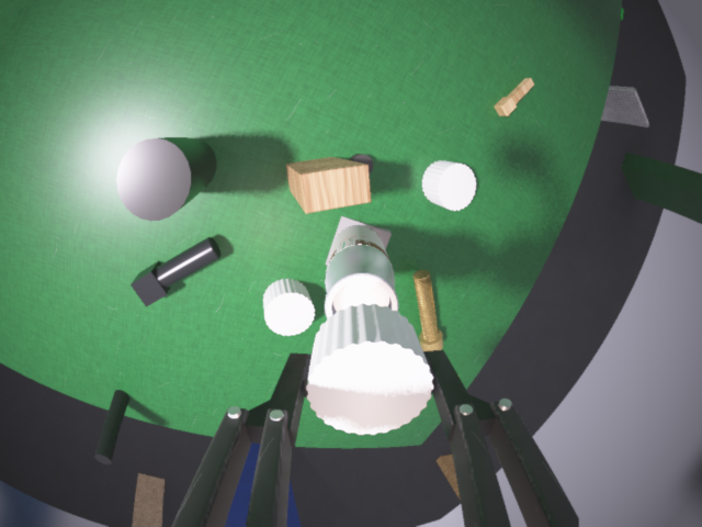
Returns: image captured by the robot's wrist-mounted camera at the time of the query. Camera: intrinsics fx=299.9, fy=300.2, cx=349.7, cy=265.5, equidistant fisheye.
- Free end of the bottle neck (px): (361, 308)
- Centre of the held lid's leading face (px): (366, 349)
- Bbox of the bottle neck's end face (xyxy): [326, 275, 397, 339]
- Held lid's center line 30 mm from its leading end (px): (370, 392)
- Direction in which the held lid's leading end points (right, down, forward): [-0.01, -0.31, 0.95]
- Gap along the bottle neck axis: 39 mm
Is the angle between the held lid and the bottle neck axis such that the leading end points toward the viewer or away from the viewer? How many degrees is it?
0 degrees
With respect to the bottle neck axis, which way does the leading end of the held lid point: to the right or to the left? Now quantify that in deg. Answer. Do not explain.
Left, 1 degree
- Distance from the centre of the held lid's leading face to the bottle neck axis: 3 mm
